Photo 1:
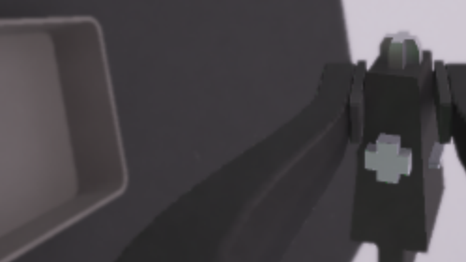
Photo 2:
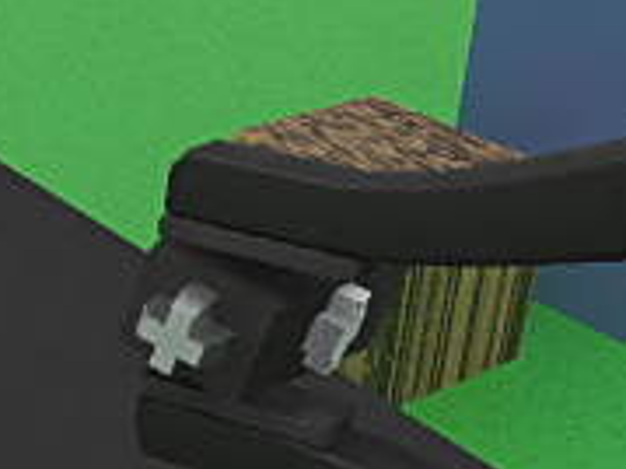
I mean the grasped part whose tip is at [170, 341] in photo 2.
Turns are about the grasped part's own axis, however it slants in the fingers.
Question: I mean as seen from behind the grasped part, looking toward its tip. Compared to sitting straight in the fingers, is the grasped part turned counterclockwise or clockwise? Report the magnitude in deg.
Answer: counterclockwise, 14 degrees
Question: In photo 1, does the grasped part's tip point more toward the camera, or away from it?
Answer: toward
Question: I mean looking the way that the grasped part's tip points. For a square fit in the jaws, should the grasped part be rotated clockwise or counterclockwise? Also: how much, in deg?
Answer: clockwise, 14 degrees
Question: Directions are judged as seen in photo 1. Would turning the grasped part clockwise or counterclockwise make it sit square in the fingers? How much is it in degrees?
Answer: counterclockwise, 14 degrees
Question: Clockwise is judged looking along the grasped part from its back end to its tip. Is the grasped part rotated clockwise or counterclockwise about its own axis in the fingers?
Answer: counterclockwise
